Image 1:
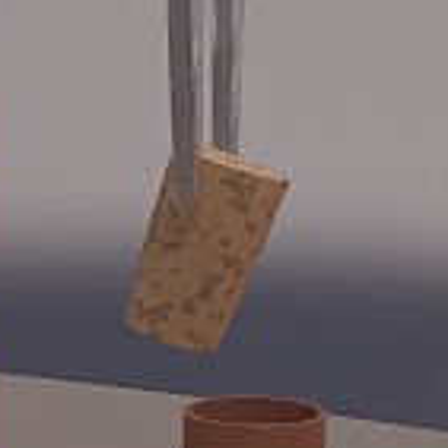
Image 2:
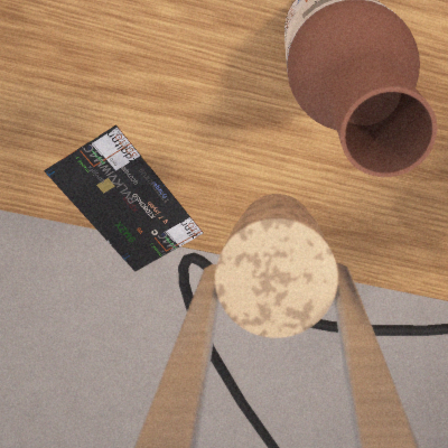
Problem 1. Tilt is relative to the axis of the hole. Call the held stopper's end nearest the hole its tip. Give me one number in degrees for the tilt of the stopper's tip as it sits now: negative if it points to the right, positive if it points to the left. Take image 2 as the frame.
+4°
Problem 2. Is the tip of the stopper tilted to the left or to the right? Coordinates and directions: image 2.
The tip is tilted to the left.
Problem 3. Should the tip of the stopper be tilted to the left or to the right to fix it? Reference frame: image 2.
The tip should be tilted to the right.
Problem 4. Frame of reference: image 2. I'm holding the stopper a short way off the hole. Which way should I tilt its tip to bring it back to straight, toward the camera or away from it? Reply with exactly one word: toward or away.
toward
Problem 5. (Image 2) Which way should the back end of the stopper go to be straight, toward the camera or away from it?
Away from the camera, by 17°.
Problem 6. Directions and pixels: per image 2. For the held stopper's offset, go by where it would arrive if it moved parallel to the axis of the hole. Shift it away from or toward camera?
Toward
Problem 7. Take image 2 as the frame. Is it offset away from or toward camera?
Away
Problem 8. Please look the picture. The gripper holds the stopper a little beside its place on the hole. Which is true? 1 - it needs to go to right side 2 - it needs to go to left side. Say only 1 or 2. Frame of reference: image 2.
1
